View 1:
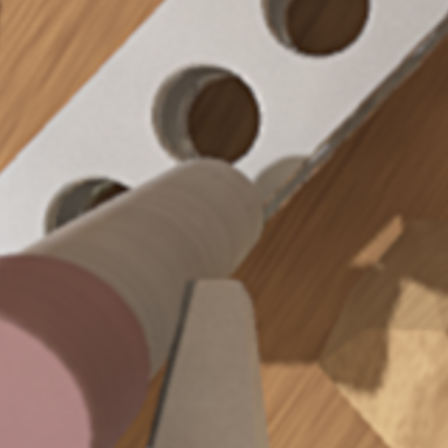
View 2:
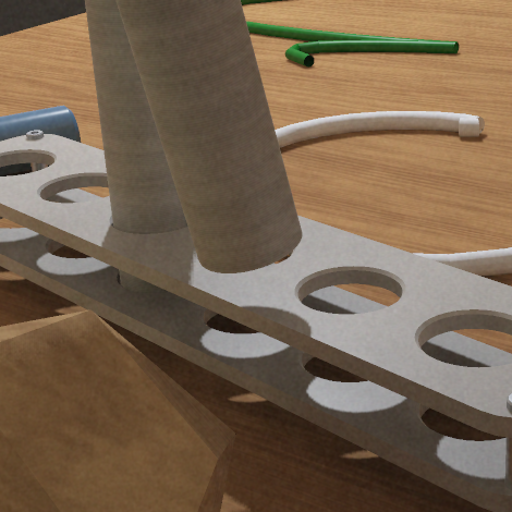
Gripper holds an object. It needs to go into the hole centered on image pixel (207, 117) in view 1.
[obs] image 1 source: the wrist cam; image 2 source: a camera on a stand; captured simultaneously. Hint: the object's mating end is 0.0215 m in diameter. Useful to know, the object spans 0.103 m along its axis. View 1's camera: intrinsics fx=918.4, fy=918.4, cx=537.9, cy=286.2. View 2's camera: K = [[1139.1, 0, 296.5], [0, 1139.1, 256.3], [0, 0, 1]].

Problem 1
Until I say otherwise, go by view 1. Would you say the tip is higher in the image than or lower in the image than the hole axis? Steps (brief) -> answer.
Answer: Tip at (207,213), hole at (207,117)
Gap along the axis ≈ 12.2 mm
Pushed straight in, it lands at (226,212)
Its miss has a component of 91.9 px toward the bottom of the picture
Scale that way ≈ 4.83 px/mm
Offset = 91.9 / 4.83 = 19.0 mm
Answer: lower
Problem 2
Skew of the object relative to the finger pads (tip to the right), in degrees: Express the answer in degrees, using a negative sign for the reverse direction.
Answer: -8
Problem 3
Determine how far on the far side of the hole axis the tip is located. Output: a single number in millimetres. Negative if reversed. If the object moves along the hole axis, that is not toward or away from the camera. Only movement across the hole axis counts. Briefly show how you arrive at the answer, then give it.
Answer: View 1: tip at (207,213), hole at (207,117)
View 2: tip at (250,245), hole at (349,289)
Let g be the gap along the axis, d the offset away from view 1's camera, and s the offset downward in view 1
s ≈ 19.0 mm
In view 1 it looks -4.4 mm out along the axis: 0.31 g + 0.94 d - 0.14 s = -4.4
In view 2 it looks 9.6 mm out along the axis: 0.9 g + 0.43 d + 0.06 s = 9.6
Solving: g = 12.2 mm, d = -5.9 mm
Answer: -5.9
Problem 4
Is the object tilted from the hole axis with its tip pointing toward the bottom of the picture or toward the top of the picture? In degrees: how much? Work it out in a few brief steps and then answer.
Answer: Tip at (207,213)
50 mm back along its center line: (131,278)
If it were straight, that would be at (93,216)
The difference has a component of 57.4 px toward the bottom of the picture
At about 6.99 px/mm, that's 57.4 / 6.99 = 8.2 mm
Its tail end leans asin(8.2 / 50) = 9° that way, so its tip points toward the top of the picture
Answer: up, 9°
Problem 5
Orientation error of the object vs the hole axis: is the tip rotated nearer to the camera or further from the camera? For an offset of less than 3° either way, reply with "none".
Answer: further
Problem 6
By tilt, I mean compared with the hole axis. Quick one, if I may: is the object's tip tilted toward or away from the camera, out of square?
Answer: Away
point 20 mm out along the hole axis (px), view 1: (173,106)
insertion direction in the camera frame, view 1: [-0.04, -0.09, 1.00]
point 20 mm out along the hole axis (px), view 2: (346,198)
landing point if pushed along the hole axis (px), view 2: (254,299)
